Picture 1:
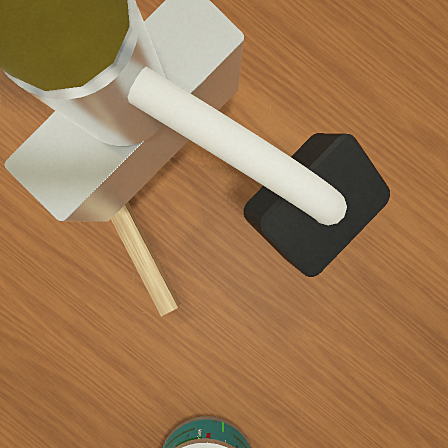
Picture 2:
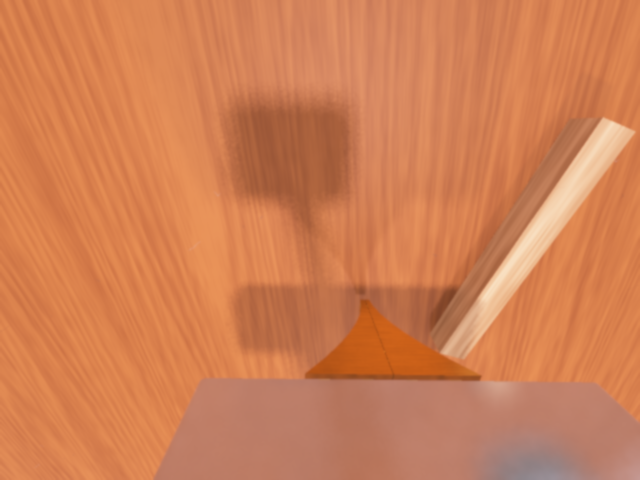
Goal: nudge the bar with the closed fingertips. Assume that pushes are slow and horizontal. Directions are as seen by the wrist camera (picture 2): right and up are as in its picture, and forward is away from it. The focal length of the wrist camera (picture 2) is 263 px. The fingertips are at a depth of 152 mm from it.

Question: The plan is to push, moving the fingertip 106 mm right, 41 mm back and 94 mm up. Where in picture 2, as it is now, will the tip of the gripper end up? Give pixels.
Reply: [629, 105]

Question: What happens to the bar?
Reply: It slides, and turns clockwise by about 10° (seen from above).
